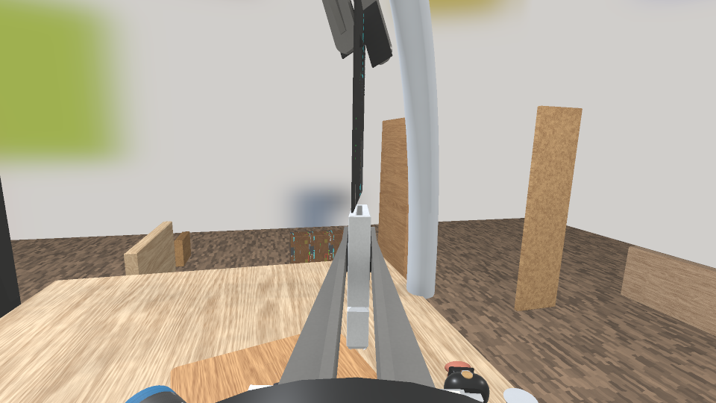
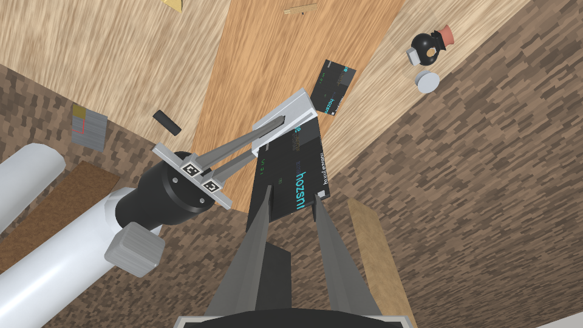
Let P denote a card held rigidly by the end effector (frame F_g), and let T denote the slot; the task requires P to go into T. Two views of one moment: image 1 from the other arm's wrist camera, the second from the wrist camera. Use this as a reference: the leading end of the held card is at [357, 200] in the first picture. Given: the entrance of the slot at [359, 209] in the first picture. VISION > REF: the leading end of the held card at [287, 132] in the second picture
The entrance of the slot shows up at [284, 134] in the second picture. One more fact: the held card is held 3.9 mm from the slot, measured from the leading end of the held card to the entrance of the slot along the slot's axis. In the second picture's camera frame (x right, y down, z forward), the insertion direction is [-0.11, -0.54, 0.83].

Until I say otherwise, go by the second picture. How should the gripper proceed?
Tilt the card's tail end 7 degrees right and 4 degrees towards the camera, pivoting on its tip. Roll it 4 degrees counterclockwise, as seen from its tail end. Move the card 2.8 mm left and 2.7 mm away from the camera. Then push it straight in.
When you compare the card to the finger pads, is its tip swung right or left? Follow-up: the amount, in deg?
0 degrees
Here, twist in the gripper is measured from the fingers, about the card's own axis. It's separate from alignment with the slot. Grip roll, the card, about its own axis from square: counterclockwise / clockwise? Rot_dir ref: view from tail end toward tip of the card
counterclockwise
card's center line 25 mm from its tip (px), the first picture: [358, 147]
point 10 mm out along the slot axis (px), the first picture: [360, 187]
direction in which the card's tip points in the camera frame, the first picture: [-0.02, 0.98, 0.20]
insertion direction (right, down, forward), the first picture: [-0.02, 1.00, 0.06]
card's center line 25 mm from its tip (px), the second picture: [286, 150]
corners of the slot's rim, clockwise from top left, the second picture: [256, 152], [311, 112], [313, 115], [258, 154]
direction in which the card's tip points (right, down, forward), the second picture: [0.00, -0.61, 0.79]
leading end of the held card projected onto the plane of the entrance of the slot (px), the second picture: [286, 130]
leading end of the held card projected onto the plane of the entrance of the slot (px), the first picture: [357, 208]
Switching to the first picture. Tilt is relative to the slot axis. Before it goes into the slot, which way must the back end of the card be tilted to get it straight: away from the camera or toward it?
The back end must be tilted 8° away from the camera.
